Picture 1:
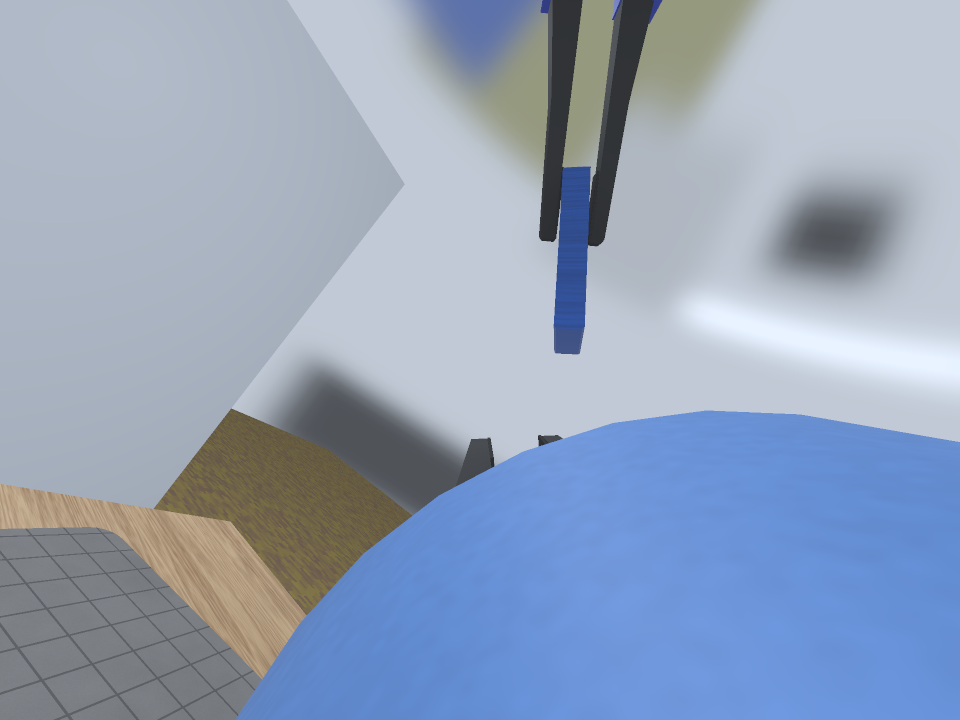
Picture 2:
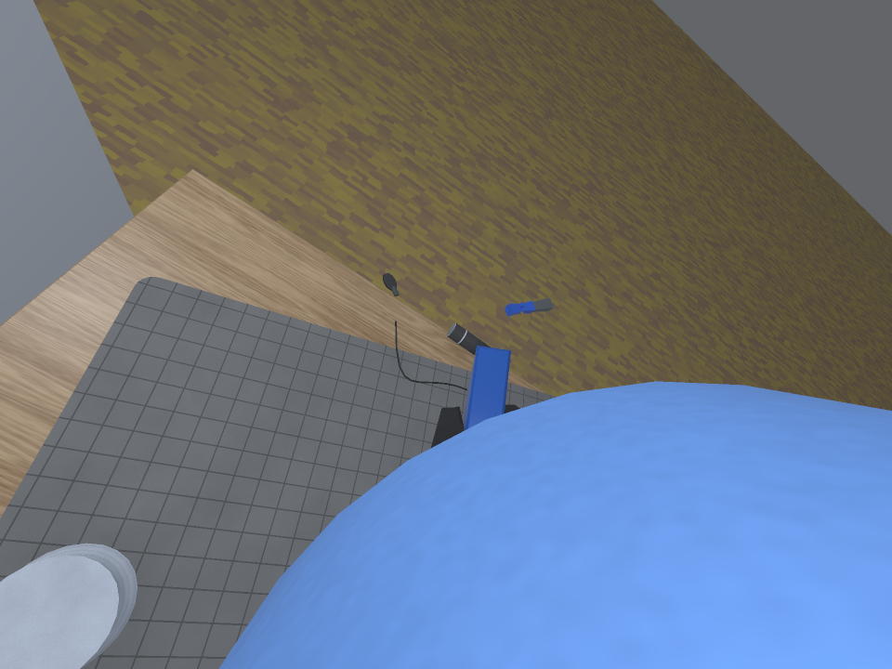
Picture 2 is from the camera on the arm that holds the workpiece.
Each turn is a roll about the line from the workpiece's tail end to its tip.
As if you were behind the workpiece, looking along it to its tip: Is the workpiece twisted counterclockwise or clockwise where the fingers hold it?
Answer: Clockwise
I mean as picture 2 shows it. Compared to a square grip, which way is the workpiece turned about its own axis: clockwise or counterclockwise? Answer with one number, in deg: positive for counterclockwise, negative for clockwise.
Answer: -12
